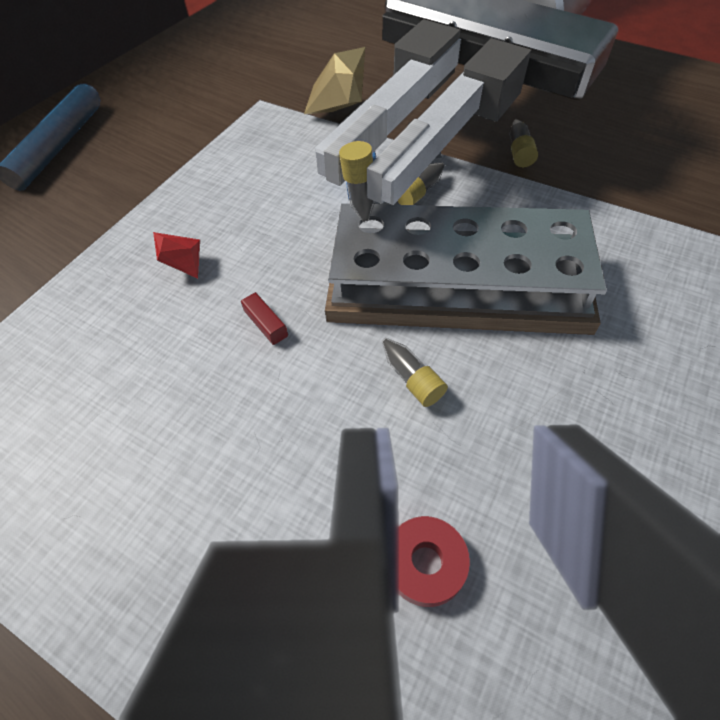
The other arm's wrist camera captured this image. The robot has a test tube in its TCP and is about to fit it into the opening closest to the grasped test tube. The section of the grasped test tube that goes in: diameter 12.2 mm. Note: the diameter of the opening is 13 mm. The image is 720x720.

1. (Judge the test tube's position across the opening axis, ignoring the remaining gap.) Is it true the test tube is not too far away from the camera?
Yes
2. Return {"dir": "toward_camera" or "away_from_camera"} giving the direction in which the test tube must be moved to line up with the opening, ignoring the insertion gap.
{"dir": "away_from_camera"}
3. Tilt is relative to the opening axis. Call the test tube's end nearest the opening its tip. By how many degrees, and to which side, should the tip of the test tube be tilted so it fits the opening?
4.4° to the left
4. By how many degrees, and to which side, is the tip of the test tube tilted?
4.4° to the right
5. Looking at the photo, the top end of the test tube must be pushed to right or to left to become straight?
right
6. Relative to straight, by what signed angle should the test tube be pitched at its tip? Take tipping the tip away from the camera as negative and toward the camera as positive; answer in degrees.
-3.2°
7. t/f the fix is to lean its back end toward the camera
true
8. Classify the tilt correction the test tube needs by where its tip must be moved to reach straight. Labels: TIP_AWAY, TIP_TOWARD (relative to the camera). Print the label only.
TIP_AWAY
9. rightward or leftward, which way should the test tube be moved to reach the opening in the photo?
rightward
